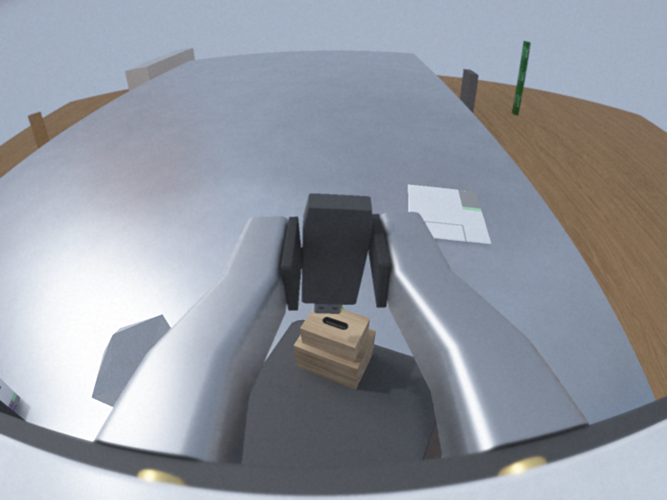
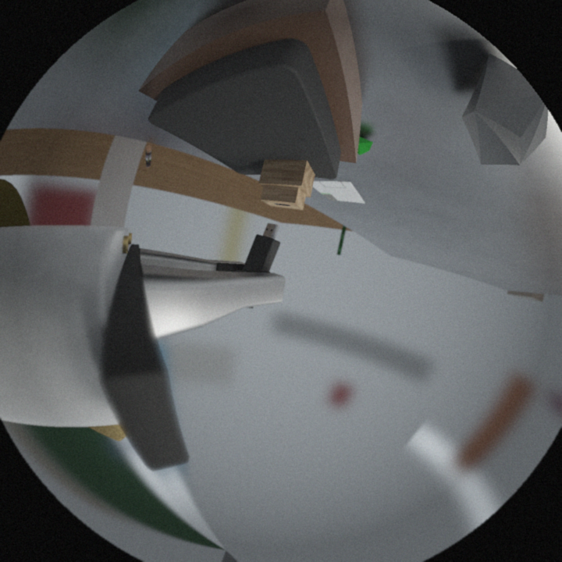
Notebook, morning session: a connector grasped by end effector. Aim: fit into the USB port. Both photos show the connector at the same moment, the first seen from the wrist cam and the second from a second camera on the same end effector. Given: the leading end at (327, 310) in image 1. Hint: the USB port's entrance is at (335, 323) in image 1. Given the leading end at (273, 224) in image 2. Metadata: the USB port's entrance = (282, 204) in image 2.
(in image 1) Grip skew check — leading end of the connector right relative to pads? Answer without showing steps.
No

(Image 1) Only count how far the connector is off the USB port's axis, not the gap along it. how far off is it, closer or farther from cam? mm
closer, 4 mm

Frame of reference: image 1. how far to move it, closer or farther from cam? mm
farther, 4 mm

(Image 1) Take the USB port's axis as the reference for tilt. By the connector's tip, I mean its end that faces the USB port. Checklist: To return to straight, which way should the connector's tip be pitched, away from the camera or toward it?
The tip should be pitched 10° toward the camera.

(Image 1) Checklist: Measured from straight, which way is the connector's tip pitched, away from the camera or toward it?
The tip is pitched 10° away from the camera.

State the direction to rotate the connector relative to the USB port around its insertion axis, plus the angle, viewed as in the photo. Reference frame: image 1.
clockwise, 25°

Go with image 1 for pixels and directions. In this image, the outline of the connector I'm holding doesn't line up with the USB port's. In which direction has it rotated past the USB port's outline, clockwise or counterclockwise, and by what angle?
Counterclockwise, 25°.

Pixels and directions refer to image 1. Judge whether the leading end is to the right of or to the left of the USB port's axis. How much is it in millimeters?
2 mm left

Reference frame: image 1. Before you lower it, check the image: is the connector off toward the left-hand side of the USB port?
Yes

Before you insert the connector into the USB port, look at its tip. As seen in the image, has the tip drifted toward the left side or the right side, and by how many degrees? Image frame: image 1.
The left side, 5 degrees

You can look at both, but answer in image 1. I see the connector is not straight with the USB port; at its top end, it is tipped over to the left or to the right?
It is tipped to the right.

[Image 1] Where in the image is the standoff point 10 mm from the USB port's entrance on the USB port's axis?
(335, 302)

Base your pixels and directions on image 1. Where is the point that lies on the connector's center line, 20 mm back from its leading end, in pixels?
(332, 267)

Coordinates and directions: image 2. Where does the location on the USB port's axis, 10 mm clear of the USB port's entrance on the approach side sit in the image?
(277, 223)

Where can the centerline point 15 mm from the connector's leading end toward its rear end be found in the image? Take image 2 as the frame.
(261, 253)

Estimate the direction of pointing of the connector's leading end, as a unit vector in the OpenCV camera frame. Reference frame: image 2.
[0.37, -0.92, -0.10]

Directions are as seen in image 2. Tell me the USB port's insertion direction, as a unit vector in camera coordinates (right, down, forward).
[0.20, -0.97, -0.16]

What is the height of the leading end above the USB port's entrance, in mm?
11

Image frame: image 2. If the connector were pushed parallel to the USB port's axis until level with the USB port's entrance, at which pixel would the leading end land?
(278, 202)

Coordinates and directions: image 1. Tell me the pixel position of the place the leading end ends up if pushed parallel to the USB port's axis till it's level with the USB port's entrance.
(328, 334)

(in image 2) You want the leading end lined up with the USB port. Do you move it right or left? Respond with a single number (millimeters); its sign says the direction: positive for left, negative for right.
-2

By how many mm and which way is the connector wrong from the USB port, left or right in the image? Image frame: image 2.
2 mm left
